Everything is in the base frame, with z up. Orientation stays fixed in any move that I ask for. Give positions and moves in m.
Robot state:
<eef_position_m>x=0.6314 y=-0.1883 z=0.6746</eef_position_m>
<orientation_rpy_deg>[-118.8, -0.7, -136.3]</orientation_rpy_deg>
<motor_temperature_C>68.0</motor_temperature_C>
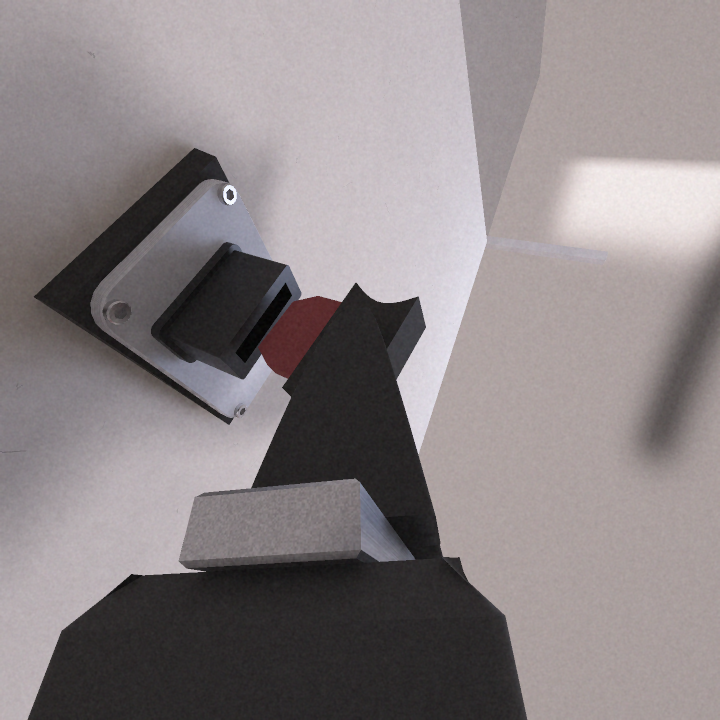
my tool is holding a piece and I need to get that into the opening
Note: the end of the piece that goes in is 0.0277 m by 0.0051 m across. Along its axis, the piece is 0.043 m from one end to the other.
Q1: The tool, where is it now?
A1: x=0.6314 y=-0.1883 z=0.6746
